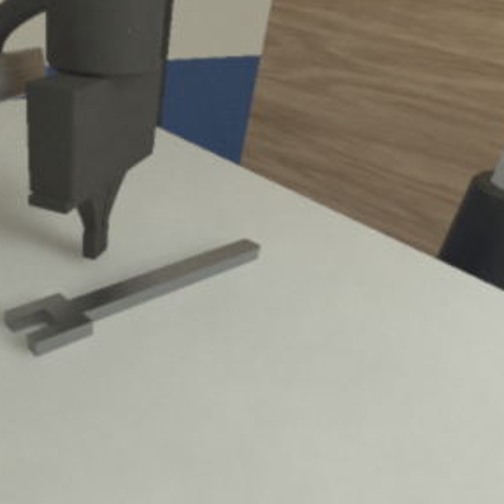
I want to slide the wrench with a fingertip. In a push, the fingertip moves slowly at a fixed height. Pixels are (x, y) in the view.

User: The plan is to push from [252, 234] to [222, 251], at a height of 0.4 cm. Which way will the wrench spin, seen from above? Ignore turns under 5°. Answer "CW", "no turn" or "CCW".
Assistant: no turn
